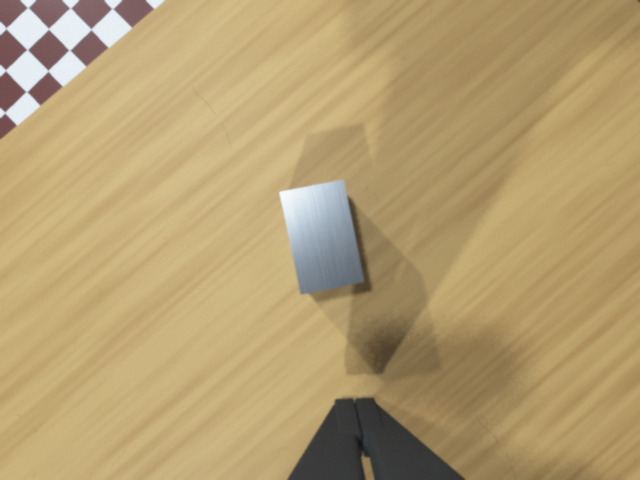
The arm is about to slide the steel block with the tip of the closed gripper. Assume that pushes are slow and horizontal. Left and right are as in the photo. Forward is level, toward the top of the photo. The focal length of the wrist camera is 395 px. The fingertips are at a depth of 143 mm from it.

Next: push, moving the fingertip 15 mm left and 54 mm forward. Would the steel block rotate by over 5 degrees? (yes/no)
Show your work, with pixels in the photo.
The push goes from (354, 408) to (312, 260).
In the photo, it goes mostly up.
The center of mass is at (321, 237).
The push's line passes left of the center of mass.
Pushing up, left of the center of mass, turns it clockwise.
Answer: yes

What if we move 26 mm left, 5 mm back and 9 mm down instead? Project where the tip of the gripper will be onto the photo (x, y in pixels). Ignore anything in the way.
(286, 412)
